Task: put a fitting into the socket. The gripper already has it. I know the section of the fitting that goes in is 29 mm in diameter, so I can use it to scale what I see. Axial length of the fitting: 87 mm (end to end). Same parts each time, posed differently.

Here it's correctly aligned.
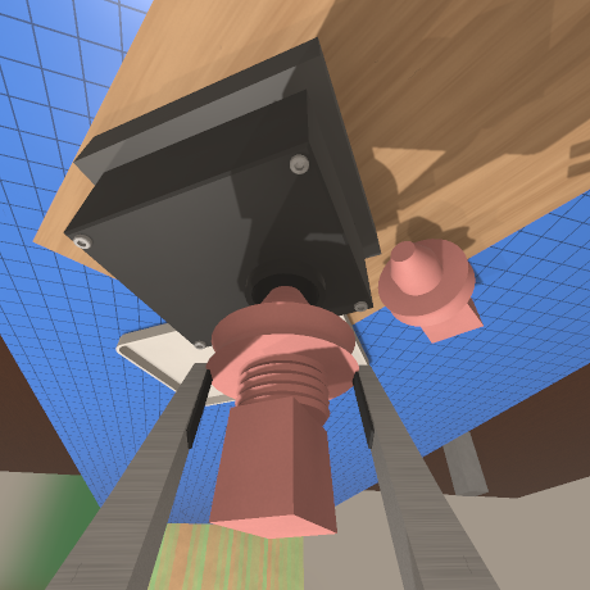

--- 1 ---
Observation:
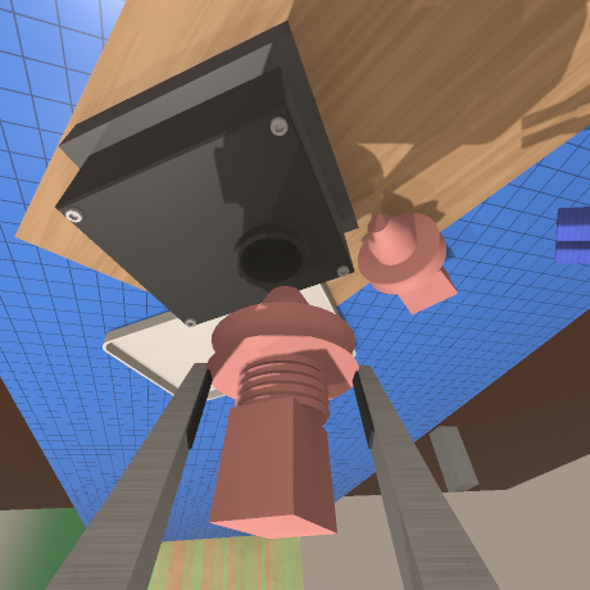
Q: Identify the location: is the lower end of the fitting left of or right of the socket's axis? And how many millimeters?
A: 5 mm right
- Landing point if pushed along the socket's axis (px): (283, 267)
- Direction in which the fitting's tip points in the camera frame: [-0.02, -0.74, 0.67]
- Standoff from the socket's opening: 19 mm
